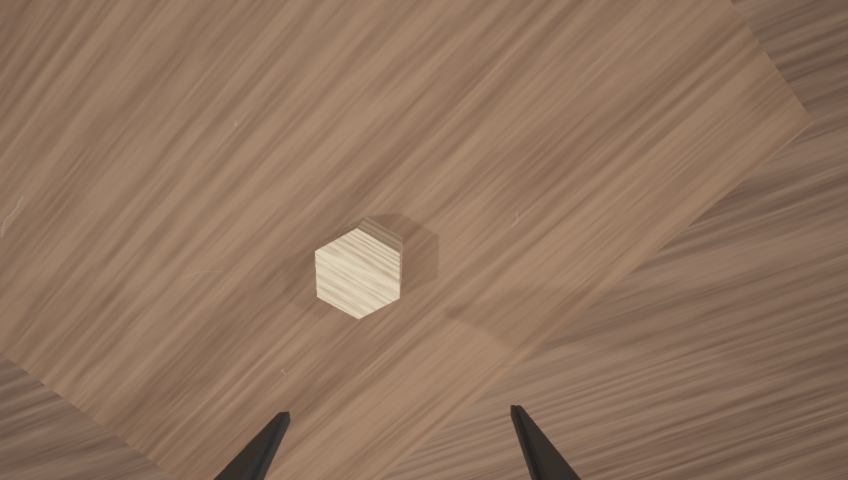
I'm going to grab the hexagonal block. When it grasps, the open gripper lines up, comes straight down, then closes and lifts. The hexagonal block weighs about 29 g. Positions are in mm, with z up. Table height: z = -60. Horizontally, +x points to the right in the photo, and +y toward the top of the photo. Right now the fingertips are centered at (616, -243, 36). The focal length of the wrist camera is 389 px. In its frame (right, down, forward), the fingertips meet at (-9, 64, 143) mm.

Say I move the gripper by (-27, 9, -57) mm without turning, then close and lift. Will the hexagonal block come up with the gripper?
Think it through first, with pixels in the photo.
Open fingertips: (271, 323) and (432, 319)
Their height above the table: 39 mm
Way in: clear.
Between the pads: nothing. They close 7 mm short of it.
Answer: No.
